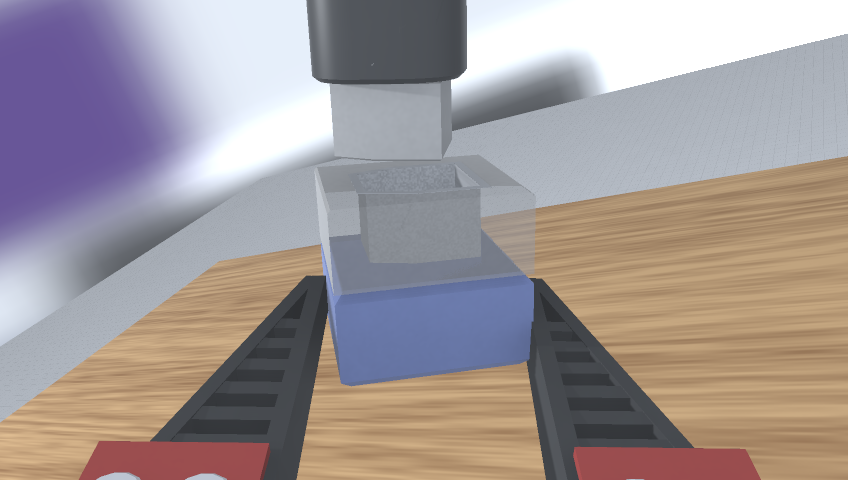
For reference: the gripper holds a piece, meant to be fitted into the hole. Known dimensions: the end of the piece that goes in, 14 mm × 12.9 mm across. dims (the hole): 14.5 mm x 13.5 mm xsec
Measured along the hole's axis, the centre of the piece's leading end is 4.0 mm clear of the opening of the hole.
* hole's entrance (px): [414, 178]
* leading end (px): [394, 150]
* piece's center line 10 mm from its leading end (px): [391, 73]
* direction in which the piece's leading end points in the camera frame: [0.03, 0.94, 0.33]
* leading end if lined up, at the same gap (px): [413, 149]
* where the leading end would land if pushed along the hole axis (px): [396, 180]
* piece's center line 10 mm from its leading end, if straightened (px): [391, 73]
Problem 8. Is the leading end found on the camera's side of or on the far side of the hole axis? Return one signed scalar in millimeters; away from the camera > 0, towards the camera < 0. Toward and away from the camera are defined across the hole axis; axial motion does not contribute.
-0.6
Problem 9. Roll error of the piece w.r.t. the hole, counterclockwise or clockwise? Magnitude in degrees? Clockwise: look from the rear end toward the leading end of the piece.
19° clockwise
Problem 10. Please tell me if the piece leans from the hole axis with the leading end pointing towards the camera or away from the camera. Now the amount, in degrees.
0°
